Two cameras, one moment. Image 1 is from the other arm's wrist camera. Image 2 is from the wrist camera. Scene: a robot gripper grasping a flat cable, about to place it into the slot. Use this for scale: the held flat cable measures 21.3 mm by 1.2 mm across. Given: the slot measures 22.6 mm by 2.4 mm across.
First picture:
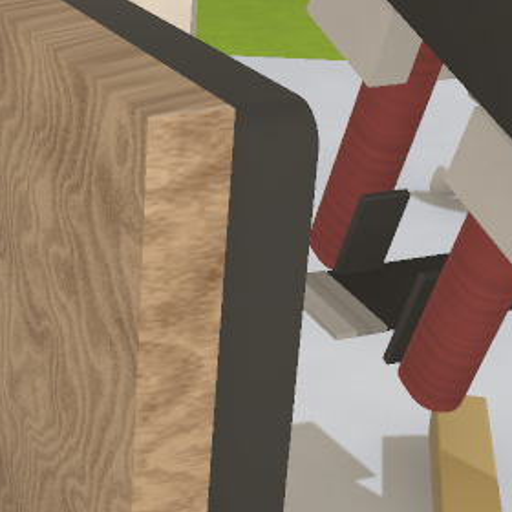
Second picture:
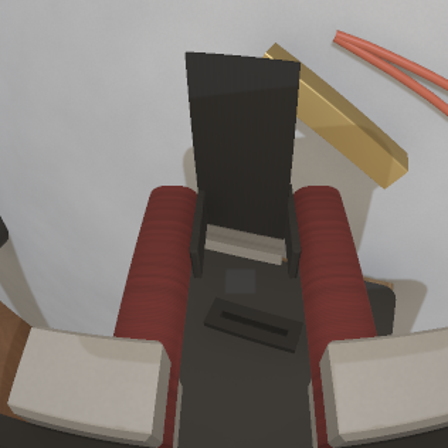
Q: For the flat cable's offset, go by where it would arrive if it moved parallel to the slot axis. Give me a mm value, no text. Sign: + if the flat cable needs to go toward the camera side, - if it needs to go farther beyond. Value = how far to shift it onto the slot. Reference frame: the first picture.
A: 6.0
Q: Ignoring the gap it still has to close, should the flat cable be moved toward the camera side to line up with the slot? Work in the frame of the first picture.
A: Yes
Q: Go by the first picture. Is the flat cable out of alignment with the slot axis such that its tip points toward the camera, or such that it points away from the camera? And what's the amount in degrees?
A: 0 deg
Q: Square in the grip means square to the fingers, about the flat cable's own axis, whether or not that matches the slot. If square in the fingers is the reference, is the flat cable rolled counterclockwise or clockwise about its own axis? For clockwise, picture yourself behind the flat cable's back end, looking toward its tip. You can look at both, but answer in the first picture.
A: clockwise
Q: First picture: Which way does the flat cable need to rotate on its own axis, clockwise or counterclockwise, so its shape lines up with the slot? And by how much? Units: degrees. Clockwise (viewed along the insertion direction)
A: clockwise, 4 deg
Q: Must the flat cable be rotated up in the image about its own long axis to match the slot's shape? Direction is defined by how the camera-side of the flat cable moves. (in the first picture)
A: yes
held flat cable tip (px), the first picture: (304, 307)
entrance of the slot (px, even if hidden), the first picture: (164, 325)
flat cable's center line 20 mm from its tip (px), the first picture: (403, 292)
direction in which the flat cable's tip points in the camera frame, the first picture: [-0.95, 0.13, -0.28]
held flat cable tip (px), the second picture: (242, 255)
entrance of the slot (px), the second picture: (253, 323)
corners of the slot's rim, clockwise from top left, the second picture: (222, 310), (288, 329), (286, 336), (219, 315)
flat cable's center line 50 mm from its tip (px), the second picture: (240, 78)
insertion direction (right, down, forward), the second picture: [0.00, 0.78, 0.62]
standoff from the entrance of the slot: 29.5 mm
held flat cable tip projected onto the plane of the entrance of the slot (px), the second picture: (242, 310)
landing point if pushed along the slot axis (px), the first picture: (151, 332)
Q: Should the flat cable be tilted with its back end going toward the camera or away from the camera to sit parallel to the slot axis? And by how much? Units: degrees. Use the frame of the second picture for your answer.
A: 0 deg
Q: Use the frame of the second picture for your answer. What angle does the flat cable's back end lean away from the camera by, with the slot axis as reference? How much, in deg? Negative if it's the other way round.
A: 0
